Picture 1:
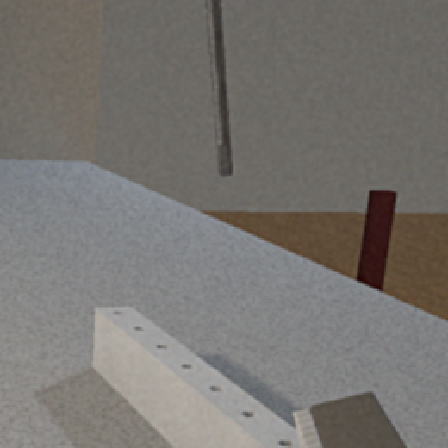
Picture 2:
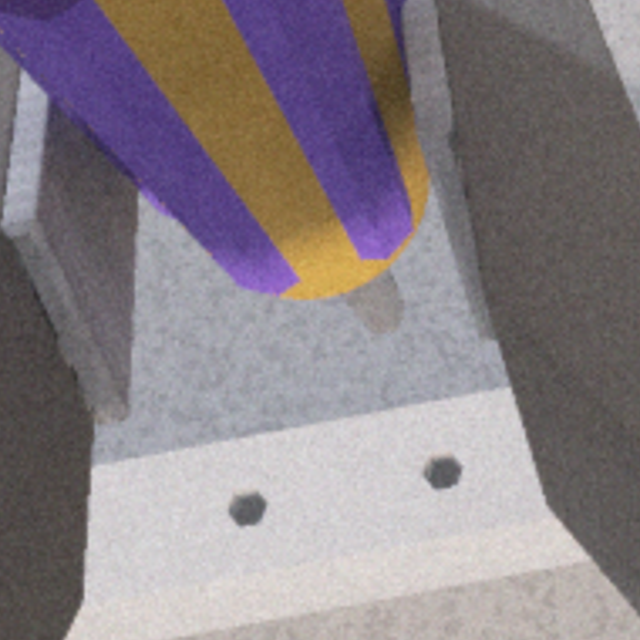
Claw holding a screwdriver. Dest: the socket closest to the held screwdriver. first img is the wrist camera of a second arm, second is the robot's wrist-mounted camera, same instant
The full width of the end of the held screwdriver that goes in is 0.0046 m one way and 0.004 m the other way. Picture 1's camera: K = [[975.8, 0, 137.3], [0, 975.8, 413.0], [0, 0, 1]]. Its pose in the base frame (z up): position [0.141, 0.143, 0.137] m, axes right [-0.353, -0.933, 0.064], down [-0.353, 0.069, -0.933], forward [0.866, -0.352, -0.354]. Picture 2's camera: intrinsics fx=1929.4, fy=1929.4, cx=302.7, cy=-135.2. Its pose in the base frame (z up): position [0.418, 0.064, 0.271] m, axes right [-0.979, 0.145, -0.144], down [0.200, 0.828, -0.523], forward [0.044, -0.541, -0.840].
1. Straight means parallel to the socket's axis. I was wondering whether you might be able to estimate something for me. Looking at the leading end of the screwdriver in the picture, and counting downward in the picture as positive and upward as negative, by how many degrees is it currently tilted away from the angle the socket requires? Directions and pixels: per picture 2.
-10°
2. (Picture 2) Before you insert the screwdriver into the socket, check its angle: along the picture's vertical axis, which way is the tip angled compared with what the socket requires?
Up
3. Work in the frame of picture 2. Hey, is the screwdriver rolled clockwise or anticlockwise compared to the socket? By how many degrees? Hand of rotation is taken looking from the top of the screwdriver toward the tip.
0°
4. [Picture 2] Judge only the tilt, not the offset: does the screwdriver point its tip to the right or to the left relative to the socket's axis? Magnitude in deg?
1° left
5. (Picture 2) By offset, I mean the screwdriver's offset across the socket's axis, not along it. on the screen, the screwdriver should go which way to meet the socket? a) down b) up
b
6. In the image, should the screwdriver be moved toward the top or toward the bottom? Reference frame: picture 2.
Top
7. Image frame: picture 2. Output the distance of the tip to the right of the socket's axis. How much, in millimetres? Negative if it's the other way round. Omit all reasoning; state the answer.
0.3
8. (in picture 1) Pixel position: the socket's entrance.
[216, 388]
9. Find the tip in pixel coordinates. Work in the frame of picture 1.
[225, 175]
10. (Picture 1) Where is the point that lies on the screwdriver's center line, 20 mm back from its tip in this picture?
[221, 110]
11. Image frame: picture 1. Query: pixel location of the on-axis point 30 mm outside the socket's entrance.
[225, 304]
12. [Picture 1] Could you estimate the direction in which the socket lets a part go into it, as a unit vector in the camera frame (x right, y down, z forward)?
[-0.06, 0.93, 0.35]
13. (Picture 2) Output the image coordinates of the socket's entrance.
[442, 469]
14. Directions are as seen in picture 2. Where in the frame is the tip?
[382, 311]
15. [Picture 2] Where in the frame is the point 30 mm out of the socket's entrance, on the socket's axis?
[420, 399]
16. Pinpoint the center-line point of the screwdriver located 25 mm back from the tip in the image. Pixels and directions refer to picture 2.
[356, 264]
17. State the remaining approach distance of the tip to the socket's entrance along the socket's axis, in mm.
72.1 mm
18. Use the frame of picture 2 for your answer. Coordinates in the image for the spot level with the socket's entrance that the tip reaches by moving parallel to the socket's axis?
[446, 504]
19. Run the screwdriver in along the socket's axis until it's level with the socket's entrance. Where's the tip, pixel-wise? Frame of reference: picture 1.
[205, 389]
